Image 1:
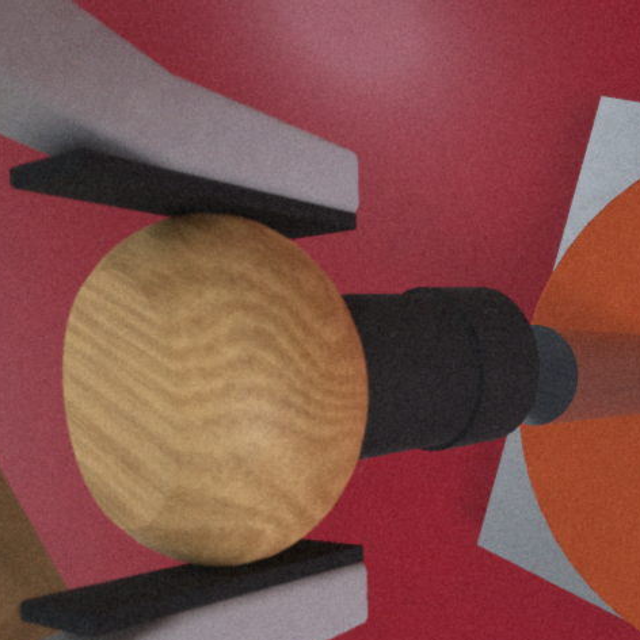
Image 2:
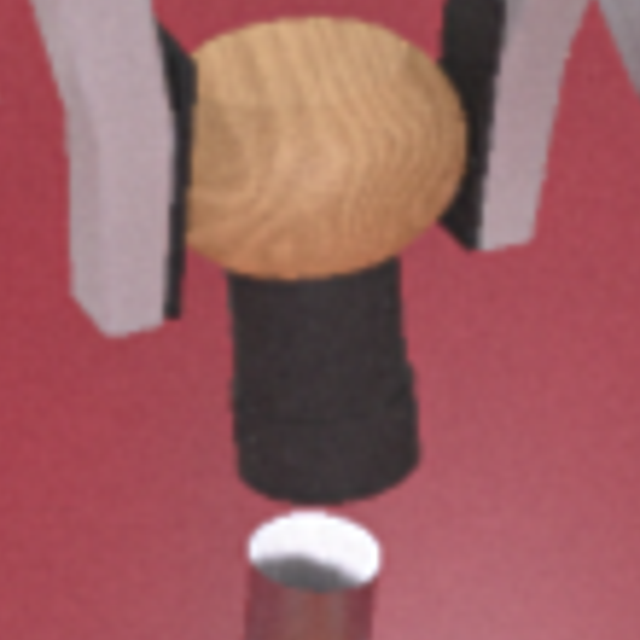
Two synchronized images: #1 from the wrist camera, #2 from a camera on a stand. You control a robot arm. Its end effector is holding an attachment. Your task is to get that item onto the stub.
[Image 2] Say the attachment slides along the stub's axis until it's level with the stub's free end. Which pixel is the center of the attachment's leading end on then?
(321, 543)

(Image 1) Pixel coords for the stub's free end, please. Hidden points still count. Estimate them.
(532, 375)

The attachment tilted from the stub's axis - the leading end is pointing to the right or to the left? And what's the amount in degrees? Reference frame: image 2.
right, 9 degrees

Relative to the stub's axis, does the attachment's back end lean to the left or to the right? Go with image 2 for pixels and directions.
left

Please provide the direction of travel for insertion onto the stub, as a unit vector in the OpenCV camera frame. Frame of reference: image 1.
[0.53, -0.02, 0.85]

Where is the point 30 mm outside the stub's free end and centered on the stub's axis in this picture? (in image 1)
(422, 375)

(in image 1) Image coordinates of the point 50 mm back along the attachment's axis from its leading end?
(168, 395)

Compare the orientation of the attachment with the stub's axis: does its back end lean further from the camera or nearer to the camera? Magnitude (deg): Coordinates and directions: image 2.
further, 7 degrees

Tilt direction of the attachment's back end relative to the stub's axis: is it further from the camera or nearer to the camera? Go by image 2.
further

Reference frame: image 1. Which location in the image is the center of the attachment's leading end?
(481, 364)

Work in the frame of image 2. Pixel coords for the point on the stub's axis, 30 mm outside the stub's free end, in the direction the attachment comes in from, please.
(332, 362)

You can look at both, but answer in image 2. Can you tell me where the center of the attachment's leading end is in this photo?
(328, 462)

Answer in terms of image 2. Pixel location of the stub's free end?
(314, 553)

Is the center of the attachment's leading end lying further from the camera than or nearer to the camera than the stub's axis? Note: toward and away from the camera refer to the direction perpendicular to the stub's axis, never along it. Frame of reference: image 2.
further

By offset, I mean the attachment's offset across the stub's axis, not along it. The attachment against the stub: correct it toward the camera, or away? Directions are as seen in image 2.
toward the camera

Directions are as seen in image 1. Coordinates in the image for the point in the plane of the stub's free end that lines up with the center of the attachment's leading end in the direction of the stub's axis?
(524, 364)

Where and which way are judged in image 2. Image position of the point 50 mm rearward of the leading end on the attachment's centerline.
(298, 105)

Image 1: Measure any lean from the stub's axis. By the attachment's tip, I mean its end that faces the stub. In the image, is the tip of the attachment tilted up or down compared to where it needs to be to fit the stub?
up

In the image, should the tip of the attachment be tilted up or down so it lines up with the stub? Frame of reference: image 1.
down

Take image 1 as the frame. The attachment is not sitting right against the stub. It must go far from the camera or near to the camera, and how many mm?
Near to the camera, by 1.6 mm.

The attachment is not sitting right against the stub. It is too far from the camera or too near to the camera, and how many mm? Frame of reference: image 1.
Too far from the camera, by 1.6 mm.
